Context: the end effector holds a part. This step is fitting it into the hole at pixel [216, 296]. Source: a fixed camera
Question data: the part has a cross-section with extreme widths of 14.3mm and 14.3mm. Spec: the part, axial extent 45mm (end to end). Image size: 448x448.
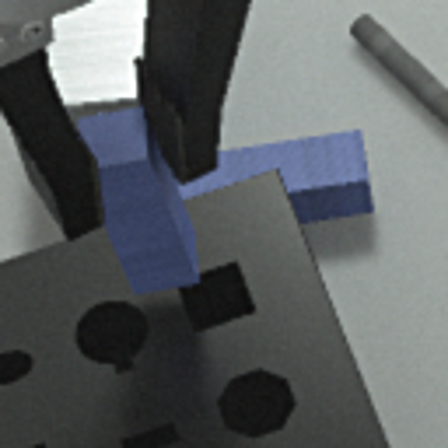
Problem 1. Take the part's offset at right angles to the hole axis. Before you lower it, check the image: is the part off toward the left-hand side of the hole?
Yes
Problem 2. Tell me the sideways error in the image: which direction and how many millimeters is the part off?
Left, 8.7 mm
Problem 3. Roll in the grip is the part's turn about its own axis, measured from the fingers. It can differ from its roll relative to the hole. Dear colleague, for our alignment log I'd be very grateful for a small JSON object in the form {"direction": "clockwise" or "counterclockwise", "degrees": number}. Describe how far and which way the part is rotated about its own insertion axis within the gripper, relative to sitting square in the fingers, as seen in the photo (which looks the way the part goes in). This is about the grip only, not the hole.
{"direction": "clockwise", "degrees": 26}
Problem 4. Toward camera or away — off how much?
4.6 mm away from the camera.
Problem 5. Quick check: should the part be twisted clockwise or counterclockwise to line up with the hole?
counterclockwise
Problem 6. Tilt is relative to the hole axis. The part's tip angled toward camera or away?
toward
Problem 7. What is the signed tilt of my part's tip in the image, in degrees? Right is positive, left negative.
4°
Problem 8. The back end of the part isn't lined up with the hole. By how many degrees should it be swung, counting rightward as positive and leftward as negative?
+4°
